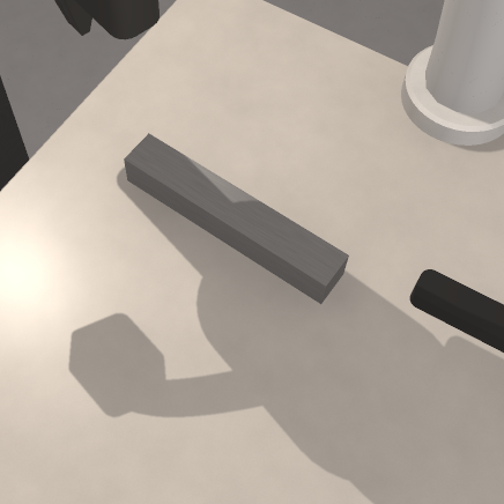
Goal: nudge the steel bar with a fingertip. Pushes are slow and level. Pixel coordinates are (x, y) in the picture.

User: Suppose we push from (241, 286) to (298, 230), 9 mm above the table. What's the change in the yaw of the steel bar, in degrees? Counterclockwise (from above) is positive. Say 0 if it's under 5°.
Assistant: 27
